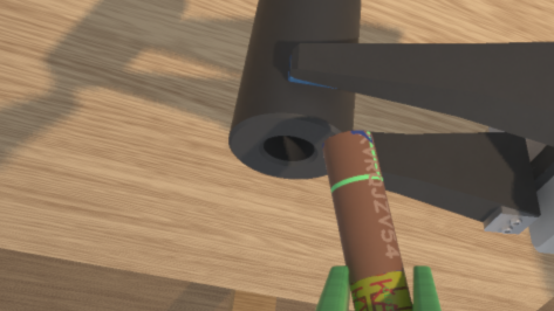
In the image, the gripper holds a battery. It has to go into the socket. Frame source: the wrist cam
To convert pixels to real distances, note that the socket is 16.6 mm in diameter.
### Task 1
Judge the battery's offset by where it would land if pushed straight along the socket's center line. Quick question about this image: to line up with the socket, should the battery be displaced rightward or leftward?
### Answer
It should be displaced leftward.
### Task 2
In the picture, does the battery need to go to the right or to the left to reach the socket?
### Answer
It needs to go to the left.
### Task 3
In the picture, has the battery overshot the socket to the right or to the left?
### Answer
It has overshot to the right.
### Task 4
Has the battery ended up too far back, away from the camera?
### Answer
No
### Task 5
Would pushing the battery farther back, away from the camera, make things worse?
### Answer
No
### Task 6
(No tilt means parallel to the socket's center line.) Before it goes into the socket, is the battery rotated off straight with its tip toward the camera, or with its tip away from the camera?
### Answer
It's rotated with its tip toward the camera.
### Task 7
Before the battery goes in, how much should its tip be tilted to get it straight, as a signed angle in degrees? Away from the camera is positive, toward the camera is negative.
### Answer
+9.7°
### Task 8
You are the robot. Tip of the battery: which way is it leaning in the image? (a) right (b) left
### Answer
b
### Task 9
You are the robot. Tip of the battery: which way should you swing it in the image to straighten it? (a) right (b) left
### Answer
a
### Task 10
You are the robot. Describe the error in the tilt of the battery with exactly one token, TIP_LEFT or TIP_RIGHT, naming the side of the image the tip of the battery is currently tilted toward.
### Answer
TIP_LEFT
